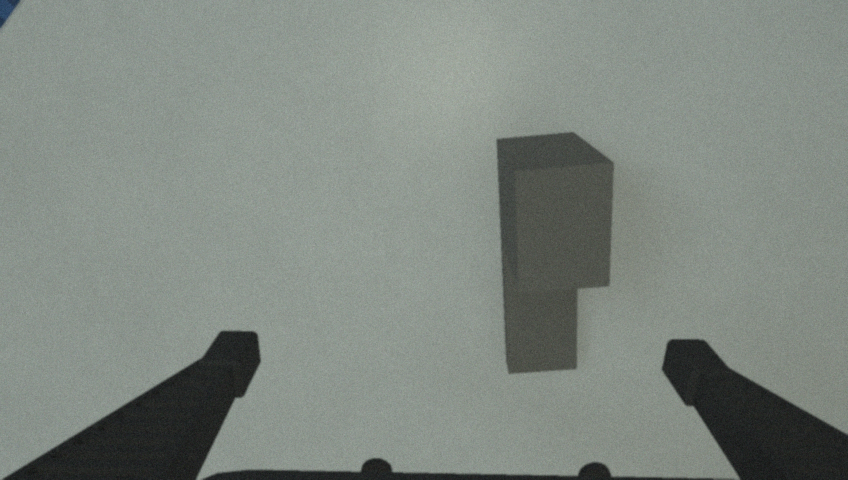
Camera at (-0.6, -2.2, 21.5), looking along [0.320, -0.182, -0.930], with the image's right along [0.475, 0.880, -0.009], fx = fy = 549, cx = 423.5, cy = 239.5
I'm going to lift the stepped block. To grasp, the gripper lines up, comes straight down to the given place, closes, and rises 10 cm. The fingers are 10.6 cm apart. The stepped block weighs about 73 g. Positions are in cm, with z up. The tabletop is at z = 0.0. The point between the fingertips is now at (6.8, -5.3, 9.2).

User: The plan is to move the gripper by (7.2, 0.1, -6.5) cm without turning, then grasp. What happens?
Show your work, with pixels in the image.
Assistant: Open fingertips: (404, 391) and (660, 396)
Their height above the table: 2.7 cm
Way in: clear.
Between the pads: nothing. They close 1.8 cm short of it.
Answer: The fingers miss it, and close on air.

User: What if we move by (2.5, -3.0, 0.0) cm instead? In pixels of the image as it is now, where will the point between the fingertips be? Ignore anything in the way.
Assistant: (407, 458)

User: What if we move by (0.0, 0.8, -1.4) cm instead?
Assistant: (483, 313)

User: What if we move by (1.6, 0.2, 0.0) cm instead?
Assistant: (496, 392)

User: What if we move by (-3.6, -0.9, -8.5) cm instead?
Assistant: (387, 169)

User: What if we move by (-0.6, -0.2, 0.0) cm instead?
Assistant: (442, 336)

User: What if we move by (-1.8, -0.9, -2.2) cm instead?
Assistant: (403, 276)

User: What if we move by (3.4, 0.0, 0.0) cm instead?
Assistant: (515, 441)
